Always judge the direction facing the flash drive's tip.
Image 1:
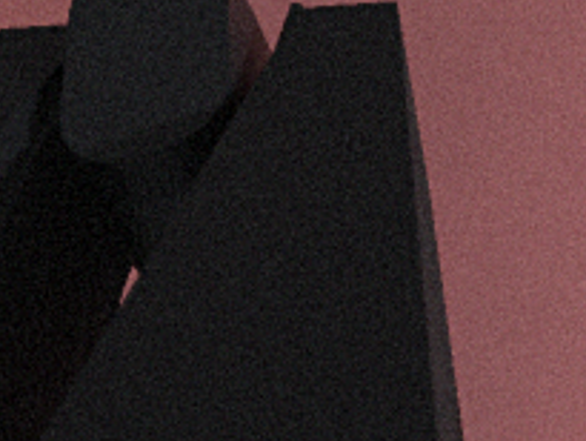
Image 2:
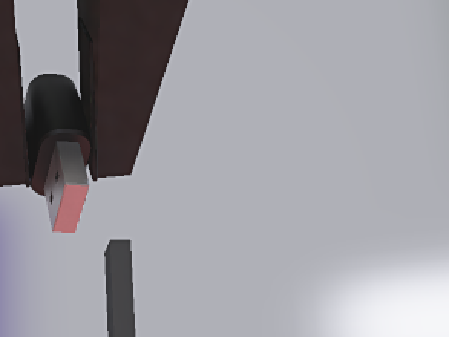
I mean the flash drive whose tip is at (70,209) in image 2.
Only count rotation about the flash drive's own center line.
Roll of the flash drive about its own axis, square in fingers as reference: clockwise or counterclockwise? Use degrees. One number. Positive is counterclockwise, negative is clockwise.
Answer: -13
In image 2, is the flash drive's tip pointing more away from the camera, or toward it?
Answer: Toward
